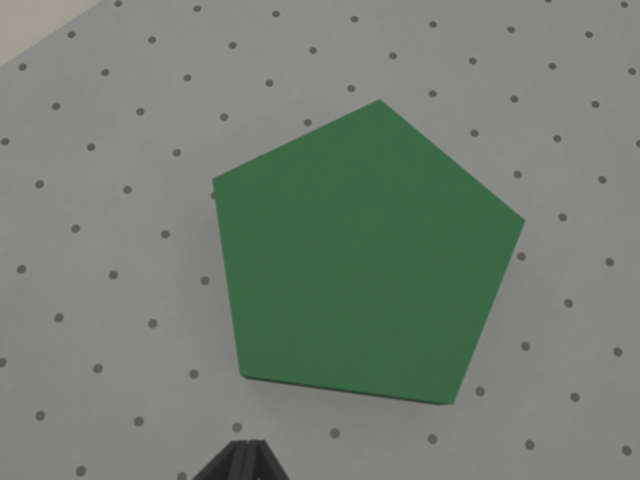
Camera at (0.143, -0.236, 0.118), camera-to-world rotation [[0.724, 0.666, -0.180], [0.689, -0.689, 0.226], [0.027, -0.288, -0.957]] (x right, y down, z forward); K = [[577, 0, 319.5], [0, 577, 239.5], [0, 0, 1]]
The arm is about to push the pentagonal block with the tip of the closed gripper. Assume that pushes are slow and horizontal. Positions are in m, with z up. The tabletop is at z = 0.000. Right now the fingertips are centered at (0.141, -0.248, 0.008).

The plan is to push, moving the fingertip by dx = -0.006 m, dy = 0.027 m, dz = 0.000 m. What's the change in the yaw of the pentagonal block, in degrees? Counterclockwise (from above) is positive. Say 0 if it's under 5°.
0
